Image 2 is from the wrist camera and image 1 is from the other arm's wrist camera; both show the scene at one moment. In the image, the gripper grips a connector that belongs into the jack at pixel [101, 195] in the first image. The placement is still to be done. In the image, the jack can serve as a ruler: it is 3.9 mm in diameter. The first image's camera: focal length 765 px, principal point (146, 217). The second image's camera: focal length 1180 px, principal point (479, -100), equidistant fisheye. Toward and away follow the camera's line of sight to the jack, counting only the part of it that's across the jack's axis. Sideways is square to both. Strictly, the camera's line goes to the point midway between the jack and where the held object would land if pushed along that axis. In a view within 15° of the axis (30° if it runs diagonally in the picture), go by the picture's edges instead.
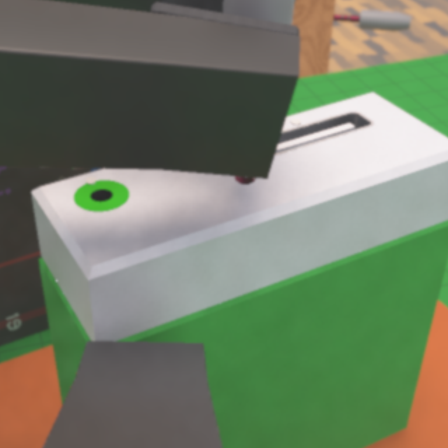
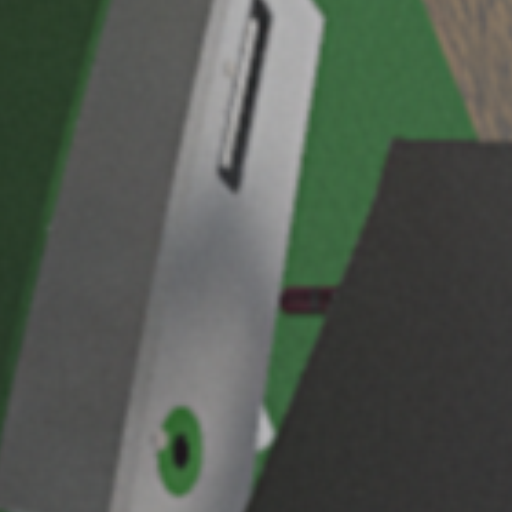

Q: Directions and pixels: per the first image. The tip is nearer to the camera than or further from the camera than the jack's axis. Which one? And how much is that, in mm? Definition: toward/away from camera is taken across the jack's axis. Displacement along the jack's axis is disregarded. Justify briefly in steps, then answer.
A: The first image: tip at (244, 180), jack at (101, 195)
The second image: tip at (282, 301), jack at (180, 451)
Let g be the gap along the axis, d the offset away from the first image's camera, and s the offset to the right in the first image
s ≈ 24.0 mm
In the first image it looks 0.3 mm out along the axis: 0.83 g + 0.56 d - 0.06 s = 0.3
In the second image it looks 10.4 mm out along the axis: 0.87 g - 0.39 d + 0.3 s = 10.4
Solving: g = 3.0 mm, d = -1.4 mm
So: nearer, 1.4 mm

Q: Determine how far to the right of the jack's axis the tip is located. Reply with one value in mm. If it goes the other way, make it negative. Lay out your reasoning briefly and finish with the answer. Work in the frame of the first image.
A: Tip at (244, 180), jack at (101, 195)
Gap along the axis ≈ 3.0 mm
Pushed straight in, it lands at (244, 196)
Its miss has a component of 142.7 px to the right
Scale that way ≈ 5.94 px/mm
Offset = 142.7 / 5.94 = 24.0 mm
So: 24.0

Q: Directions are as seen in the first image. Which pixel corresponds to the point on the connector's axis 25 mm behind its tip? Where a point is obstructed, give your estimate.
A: (256, 37)

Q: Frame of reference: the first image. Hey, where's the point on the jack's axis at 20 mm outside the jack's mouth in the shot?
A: (91, 88)

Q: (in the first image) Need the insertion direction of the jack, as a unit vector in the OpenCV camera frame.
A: [0.04, 0.81, 0.59]

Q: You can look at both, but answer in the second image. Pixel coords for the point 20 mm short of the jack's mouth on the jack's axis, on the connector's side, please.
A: (366, 464)

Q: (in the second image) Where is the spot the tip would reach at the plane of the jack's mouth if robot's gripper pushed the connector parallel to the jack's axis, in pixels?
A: (258, 300)
